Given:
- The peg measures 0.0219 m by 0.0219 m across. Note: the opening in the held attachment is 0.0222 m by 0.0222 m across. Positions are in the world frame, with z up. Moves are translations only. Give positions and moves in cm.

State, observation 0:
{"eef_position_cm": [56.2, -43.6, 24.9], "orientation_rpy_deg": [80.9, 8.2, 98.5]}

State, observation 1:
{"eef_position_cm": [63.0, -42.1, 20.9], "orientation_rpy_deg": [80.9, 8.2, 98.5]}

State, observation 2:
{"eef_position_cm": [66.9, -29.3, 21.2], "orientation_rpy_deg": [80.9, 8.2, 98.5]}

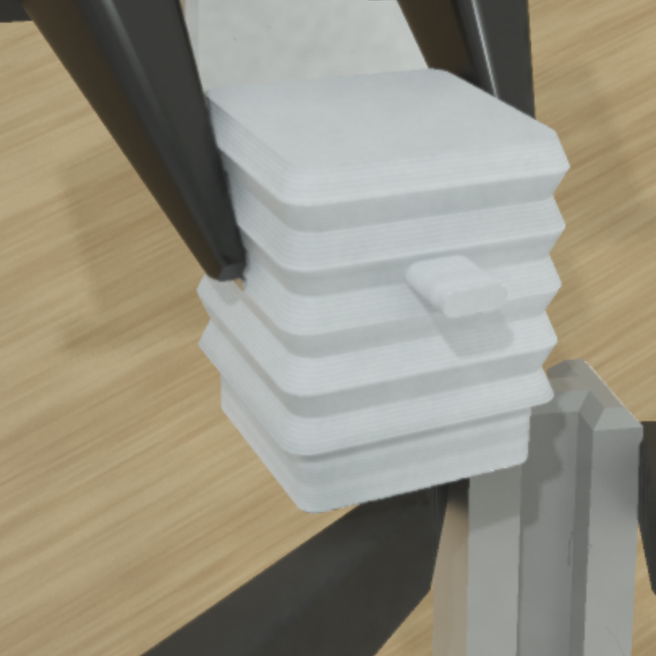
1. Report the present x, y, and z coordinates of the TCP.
[66.9, -29.3, 21.2]

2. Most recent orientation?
[80.9, 8.2, 98.5]

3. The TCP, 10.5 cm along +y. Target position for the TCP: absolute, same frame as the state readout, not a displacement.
[66.9, -18.8, 21.2]

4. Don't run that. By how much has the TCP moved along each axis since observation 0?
[10.7, 14.3, -3.7]
